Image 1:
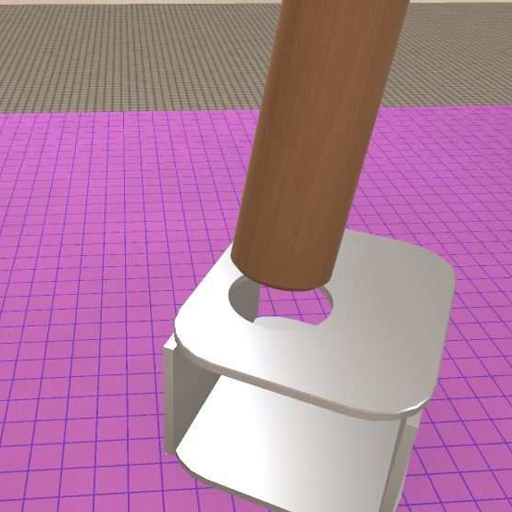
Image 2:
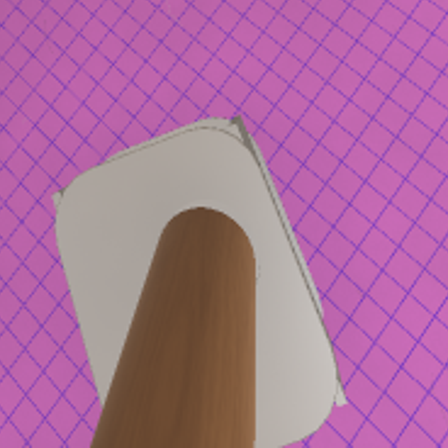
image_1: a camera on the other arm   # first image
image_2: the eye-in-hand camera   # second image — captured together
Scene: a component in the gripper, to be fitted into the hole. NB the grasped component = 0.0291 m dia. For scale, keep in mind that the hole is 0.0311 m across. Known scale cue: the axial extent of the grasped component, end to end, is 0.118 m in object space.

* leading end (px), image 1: (279, 270)
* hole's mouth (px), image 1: (280, 297)
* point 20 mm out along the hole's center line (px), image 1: (287, 240)
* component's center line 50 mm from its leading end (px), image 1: (321, 95)
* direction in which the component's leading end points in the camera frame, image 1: [-0.15, 0.89, 0.43]
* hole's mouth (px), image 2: (209, 255)
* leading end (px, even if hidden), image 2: (206, 256)
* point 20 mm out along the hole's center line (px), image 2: (203, 274)
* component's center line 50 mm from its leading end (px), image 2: (187, 368)
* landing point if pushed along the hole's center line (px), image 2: (208, 246)
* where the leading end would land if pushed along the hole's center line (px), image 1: (275, 300)

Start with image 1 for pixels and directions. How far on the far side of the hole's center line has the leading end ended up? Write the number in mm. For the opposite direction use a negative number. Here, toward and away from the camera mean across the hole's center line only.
-2.0

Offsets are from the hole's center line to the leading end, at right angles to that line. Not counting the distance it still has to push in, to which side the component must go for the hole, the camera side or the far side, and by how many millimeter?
To the far side, 2.0 mm.

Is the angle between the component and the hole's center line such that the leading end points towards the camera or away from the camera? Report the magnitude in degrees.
towards, 9°

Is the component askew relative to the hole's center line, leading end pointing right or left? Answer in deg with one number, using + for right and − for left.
-6

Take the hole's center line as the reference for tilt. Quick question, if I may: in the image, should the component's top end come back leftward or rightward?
It should come back 6° leftward.

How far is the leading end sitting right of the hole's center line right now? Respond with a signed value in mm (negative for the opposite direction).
-1.2

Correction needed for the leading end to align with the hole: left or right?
right
